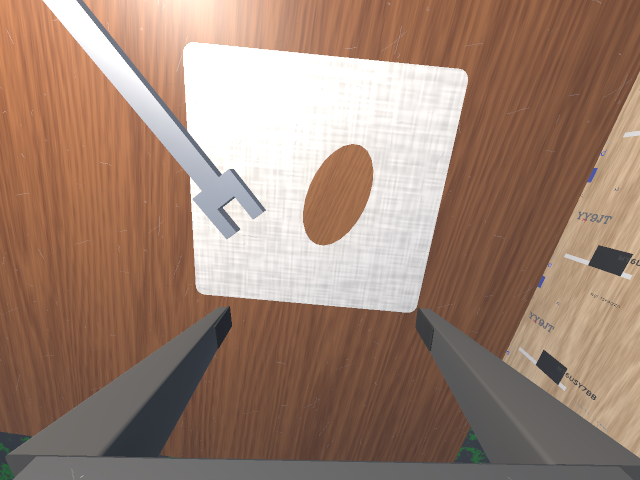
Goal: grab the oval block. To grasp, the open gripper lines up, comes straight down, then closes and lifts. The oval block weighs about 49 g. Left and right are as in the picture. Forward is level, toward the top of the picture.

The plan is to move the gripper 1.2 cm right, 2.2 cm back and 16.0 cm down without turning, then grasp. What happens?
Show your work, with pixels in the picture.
Open fingertips: (297, 250) and (371, 251)
Their height above the table: 0.2 cm
Way in: clear.
Between the pads: nothing. They close 0.6 cm to the side of it.
Answer: The fingers miss it, and close on air.
